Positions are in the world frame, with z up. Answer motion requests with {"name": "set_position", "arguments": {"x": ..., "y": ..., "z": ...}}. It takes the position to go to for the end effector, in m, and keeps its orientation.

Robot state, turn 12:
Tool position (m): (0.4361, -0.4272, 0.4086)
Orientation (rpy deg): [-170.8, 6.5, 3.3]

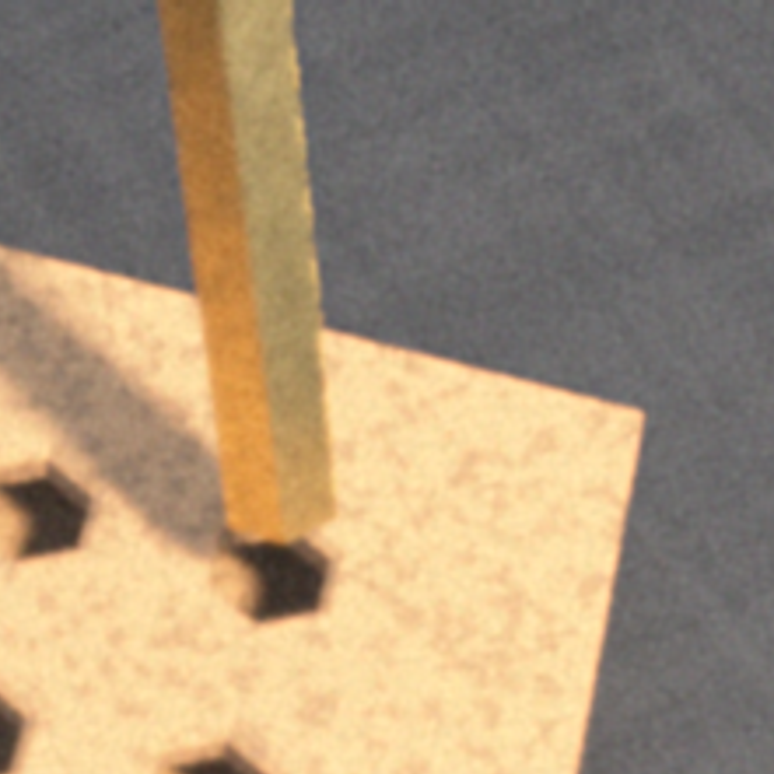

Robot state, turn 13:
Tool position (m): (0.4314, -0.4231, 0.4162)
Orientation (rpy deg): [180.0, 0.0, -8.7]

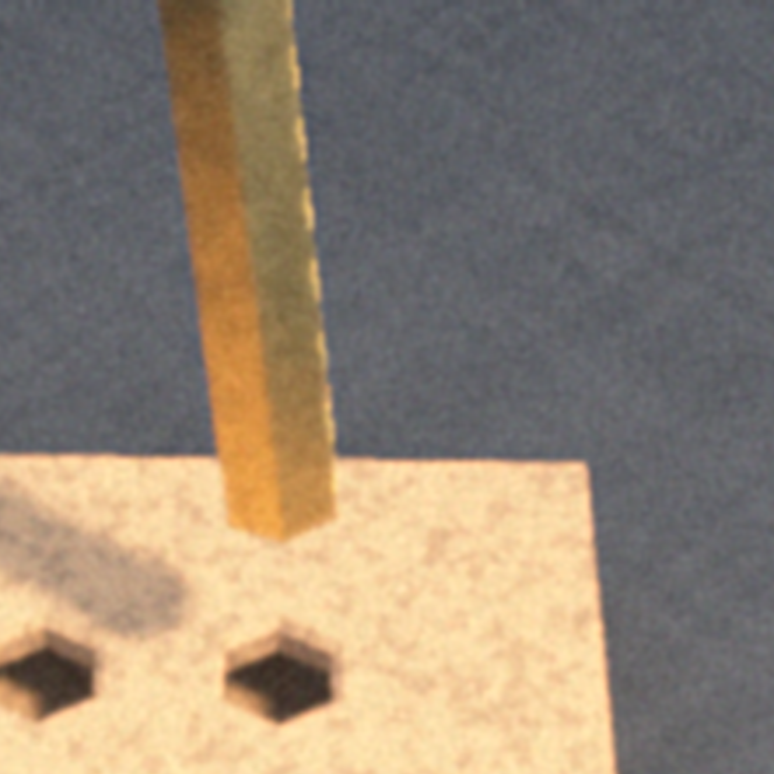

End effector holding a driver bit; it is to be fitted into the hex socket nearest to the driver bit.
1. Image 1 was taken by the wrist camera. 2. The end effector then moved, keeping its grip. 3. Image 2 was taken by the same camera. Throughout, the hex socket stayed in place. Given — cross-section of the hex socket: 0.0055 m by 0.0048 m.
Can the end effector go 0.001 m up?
{"name": "set_position", "arguments": {"x": 0.4314, "y": -0.4231, "z": 0.4172}}

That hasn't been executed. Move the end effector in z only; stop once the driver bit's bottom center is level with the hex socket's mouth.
{"name": "set_position", "arguments": {"x": 0.4314, "y": -0.4231, "z": 0.4061}}
